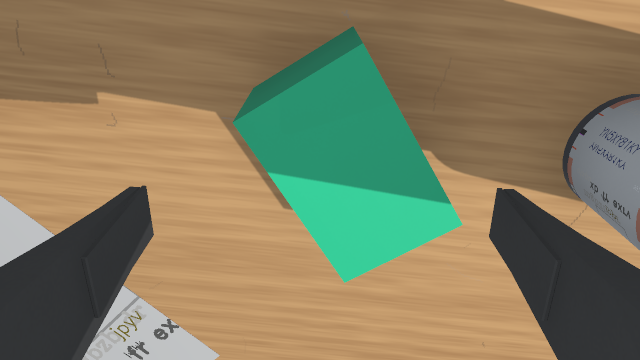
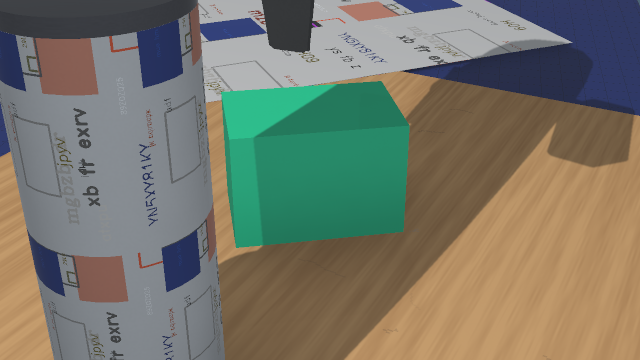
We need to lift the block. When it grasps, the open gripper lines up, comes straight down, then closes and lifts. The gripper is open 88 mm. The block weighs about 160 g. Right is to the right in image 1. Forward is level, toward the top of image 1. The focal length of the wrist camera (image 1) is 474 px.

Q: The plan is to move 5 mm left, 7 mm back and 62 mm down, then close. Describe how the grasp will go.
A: A finger hits the block on the way in.

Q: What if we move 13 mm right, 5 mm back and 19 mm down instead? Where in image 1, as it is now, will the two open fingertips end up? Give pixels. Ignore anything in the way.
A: (218, 195) and (513, 197)

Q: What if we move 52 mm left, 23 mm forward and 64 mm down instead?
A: (55, 72) and (299, 74)

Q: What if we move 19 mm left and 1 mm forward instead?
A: (75, 208) and (417, 210)

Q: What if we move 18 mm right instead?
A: (222, 210) and (564, 212)
